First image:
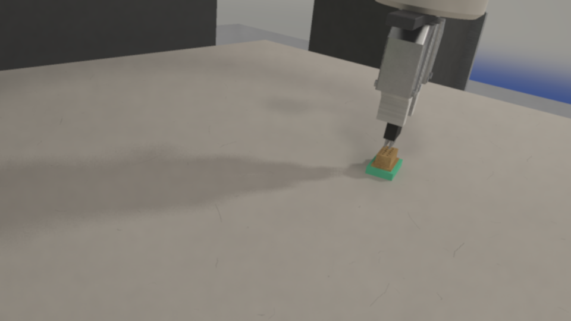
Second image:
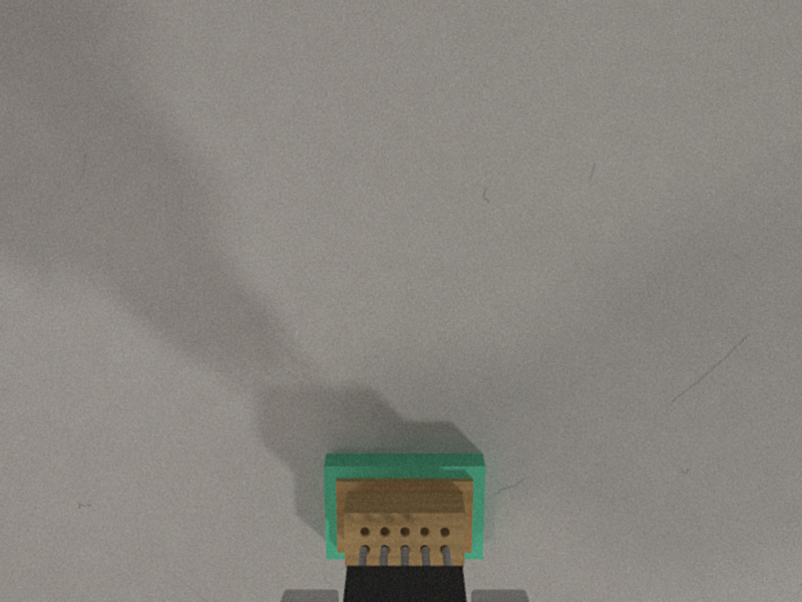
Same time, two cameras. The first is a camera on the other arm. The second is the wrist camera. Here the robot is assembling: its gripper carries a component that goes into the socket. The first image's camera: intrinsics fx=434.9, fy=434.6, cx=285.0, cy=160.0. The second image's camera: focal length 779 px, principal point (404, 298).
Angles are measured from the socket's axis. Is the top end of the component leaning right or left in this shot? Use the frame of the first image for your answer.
Right.
